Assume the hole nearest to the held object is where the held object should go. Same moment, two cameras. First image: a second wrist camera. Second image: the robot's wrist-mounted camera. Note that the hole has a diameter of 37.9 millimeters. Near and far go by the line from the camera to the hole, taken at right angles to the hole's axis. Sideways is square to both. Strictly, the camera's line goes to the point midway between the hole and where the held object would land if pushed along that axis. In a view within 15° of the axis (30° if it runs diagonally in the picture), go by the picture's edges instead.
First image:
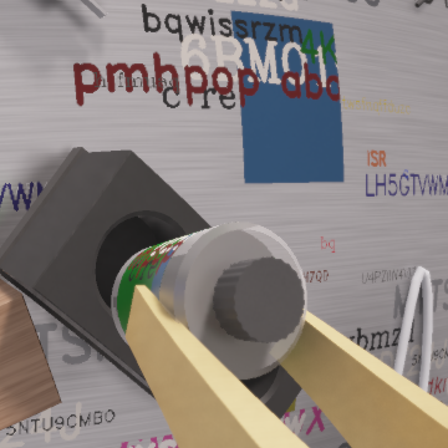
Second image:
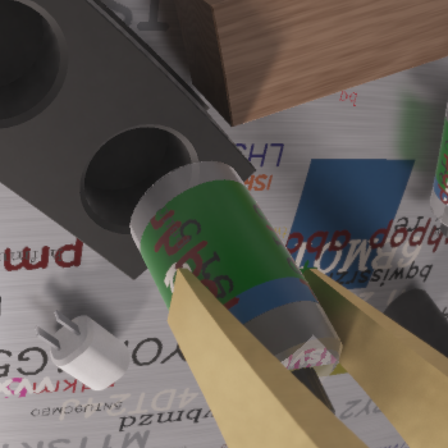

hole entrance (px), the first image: [145, 269]
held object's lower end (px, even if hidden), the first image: [162, 302]
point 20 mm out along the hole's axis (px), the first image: [171, 278]
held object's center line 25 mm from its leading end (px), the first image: [190, 302]
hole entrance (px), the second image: [141, 181]
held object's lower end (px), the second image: [183, 203]
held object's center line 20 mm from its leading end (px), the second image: [213, 254]
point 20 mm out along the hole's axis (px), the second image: [160, 216]
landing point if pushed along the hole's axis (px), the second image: [158, 163]
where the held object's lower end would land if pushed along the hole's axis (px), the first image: [133, 289]
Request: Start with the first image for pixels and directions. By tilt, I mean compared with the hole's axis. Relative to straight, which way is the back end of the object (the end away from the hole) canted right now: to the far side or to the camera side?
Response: Camera side
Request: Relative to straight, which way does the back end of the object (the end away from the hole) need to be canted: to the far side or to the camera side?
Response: Far side
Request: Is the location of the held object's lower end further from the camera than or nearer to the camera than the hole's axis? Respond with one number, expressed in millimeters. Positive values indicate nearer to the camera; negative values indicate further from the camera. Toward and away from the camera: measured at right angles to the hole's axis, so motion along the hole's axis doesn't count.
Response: 1.9
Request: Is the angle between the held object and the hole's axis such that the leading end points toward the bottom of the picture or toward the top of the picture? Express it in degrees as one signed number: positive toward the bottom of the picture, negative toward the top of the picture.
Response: 8
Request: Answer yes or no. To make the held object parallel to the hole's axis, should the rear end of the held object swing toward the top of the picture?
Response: no
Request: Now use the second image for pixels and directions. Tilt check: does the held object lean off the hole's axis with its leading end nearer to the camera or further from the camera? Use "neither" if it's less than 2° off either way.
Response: nearer
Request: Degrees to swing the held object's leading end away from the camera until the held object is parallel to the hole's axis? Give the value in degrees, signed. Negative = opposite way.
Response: 15
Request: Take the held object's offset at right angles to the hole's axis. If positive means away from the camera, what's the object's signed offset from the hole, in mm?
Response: -2.8 mm
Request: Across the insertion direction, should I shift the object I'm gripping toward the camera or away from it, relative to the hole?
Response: I should shift it away from the camera.
